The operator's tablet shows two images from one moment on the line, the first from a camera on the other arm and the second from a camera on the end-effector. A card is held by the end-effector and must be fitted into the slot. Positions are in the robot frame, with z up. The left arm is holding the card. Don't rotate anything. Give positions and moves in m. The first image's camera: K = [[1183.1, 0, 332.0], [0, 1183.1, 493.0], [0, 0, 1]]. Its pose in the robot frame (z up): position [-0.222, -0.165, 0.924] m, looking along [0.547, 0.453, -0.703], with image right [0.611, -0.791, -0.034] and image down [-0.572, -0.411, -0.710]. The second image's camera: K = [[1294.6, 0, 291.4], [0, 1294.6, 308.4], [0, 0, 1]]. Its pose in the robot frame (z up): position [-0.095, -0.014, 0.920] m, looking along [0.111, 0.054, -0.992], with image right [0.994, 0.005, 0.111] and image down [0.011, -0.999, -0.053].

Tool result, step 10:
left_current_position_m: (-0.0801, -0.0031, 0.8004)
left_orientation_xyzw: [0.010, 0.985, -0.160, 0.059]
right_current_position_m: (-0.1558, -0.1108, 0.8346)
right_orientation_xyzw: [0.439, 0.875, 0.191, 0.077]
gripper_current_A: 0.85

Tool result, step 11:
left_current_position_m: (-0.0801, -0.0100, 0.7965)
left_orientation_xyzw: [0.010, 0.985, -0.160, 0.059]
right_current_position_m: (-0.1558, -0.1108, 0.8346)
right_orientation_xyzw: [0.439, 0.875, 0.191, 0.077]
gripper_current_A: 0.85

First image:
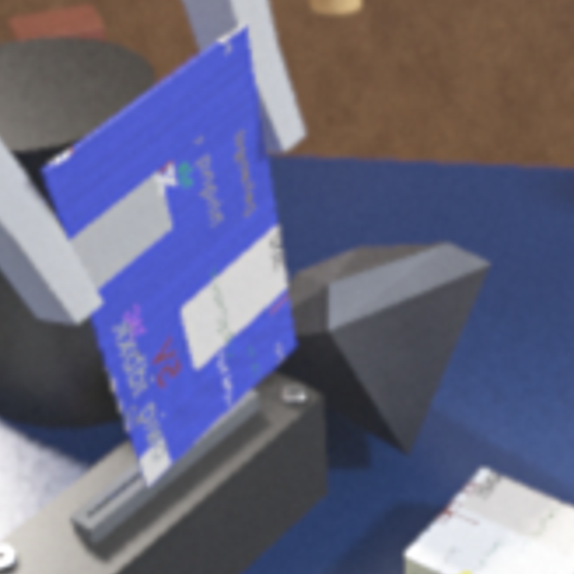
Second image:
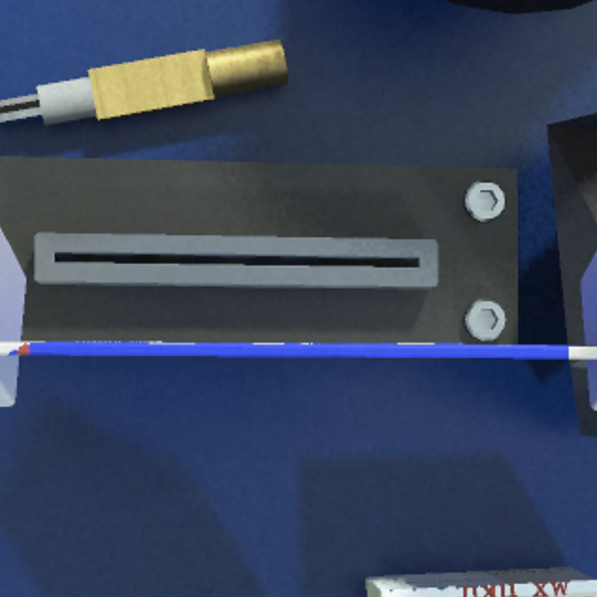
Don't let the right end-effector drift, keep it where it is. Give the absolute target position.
(-0.1558, -0.1108, 0.8346)
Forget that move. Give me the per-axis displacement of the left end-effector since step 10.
(0.0000, -0.0069, -0.0039)
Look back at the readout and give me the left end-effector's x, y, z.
(-0.0801, -0.0100, 0.7965)
